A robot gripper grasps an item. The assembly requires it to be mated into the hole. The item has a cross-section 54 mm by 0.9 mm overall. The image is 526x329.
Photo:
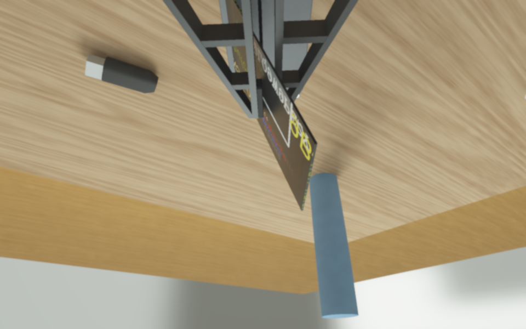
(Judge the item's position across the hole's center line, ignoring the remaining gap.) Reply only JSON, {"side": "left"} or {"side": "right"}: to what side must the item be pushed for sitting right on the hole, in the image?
{"side": "right"}

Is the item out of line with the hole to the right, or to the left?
left

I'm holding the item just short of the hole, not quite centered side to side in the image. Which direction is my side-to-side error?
Leftward.

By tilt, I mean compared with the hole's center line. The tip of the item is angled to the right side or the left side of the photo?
It is angled to the left side.
